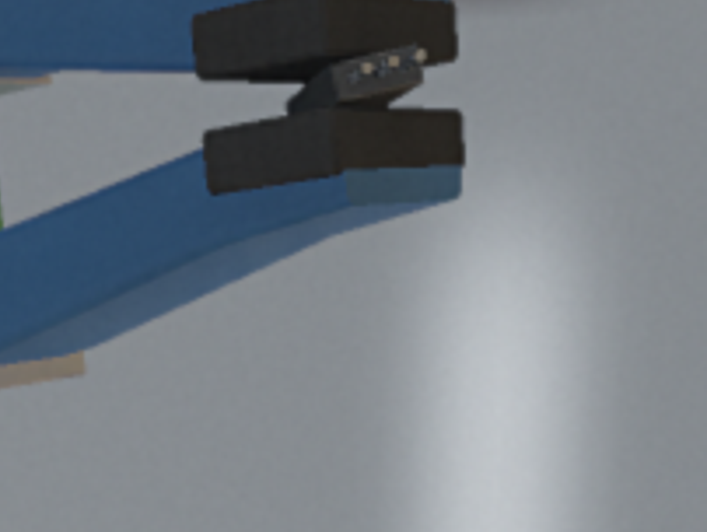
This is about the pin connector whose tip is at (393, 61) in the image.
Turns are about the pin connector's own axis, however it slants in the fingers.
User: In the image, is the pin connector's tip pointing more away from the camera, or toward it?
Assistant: toward
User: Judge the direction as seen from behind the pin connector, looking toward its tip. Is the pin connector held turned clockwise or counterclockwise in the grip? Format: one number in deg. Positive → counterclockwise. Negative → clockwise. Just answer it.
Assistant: -6
